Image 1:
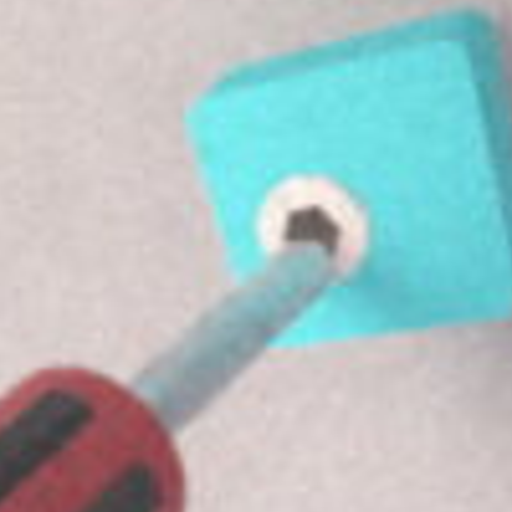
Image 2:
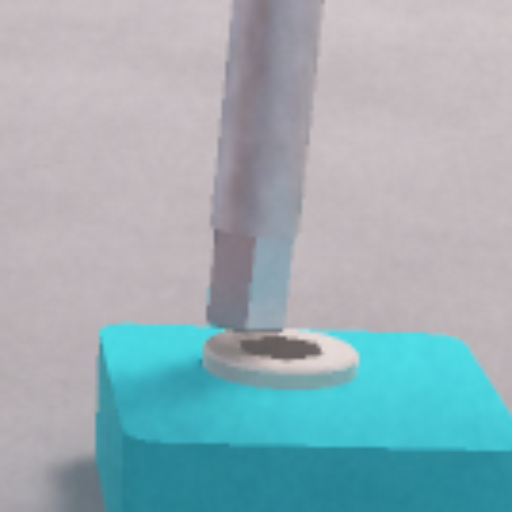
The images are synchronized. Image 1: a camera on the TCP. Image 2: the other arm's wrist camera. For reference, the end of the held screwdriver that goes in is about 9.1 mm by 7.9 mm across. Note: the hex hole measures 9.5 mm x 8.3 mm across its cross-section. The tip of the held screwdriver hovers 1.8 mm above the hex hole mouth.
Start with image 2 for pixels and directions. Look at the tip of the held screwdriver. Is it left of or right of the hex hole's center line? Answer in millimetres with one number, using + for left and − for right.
3.9

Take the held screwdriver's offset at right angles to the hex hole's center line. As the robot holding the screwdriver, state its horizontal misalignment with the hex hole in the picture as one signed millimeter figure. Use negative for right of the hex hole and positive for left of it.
+3.9 mm

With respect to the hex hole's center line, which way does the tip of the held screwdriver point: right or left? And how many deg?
left, 3 degrees

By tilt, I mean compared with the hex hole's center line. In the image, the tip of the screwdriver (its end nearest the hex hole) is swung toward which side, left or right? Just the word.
left

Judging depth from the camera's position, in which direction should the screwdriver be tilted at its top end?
Toward the camera's position

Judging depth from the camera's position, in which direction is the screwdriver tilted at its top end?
Away from the camera's position
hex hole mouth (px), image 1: (311, 234)
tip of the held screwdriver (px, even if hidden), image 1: (308, 265)
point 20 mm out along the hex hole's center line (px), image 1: (265, 295)
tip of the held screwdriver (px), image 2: (244, 327)
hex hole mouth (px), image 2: (280, 347)
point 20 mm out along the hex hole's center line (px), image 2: (292, 155)
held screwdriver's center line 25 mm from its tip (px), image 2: (269, 82)
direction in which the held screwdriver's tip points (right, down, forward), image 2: [-0.13, 0.95, 0.29]
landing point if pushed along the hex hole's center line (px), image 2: (243, 344)
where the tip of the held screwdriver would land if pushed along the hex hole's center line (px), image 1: (312, 259)

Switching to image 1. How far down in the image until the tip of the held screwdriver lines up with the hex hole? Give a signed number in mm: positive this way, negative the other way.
-3.9

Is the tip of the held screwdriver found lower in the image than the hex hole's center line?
yes
